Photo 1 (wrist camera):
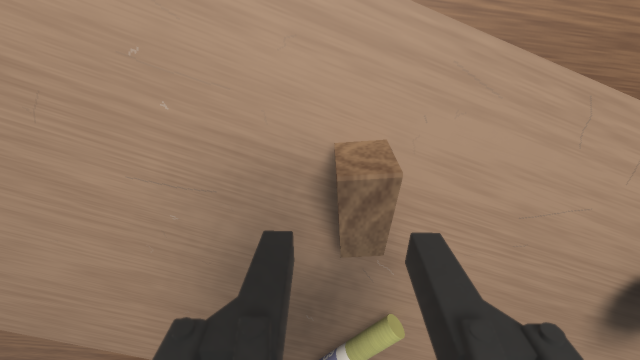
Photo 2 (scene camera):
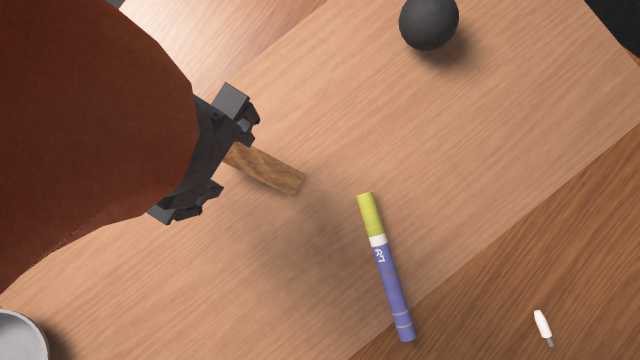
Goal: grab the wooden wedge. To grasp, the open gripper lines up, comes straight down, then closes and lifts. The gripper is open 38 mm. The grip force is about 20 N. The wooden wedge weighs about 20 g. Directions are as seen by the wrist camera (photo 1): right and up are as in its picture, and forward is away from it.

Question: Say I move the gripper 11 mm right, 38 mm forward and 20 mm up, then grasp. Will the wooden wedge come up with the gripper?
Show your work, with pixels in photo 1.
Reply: Open fingertips: (325, 184) and (408, 185)
Their height above the table: 14 mm
Way in: clear.
The fingers overlap it by 17 mm from their tips.
Width at the pads: 25 mm
Once gripped, the pads press on it head-on.
Weight: about 20 g
Center of mass: (363, 199), 10 mm horizontally from the middle of where it's gripped
The pads can hold that.
Answer: Yes.
